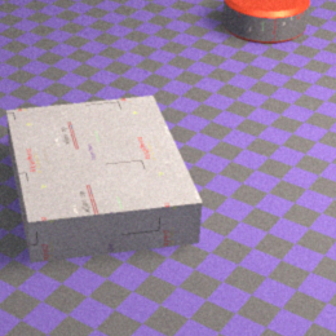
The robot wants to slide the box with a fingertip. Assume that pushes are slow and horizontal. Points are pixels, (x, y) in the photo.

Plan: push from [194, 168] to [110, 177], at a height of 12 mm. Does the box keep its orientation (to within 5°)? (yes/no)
yes

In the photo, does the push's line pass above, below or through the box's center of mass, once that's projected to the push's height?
Through it

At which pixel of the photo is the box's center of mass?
[96, 172]

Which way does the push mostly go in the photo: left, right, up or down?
left
